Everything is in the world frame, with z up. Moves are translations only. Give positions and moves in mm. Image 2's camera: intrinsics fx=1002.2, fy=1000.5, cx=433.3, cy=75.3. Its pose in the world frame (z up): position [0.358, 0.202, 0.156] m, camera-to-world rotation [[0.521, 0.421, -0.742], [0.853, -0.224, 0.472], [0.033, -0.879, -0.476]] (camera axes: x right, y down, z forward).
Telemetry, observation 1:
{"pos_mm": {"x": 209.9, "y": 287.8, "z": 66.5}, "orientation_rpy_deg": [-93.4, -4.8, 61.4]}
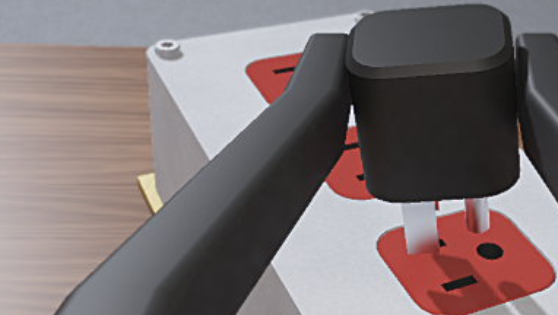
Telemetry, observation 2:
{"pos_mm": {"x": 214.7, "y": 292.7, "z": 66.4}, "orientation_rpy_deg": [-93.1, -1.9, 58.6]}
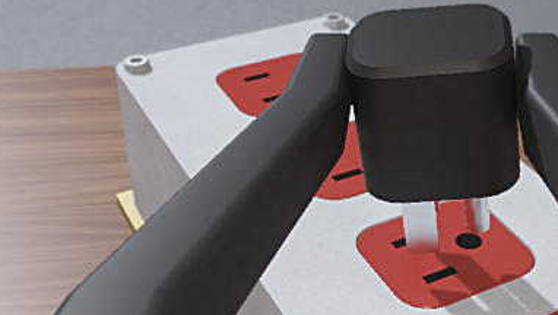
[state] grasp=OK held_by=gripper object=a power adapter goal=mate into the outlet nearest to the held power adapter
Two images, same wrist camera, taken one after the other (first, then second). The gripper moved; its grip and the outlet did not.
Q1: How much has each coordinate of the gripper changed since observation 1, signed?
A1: {"x": 4.8, "y": 4.9, "z": -0.1}

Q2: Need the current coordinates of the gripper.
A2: {"x": 214.7, "y": 292.7, "z": 66.4}

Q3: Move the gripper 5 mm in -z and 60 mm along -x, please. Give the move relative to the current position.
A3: {"x": -60.0, "y": 0.0, "z": -5.0}
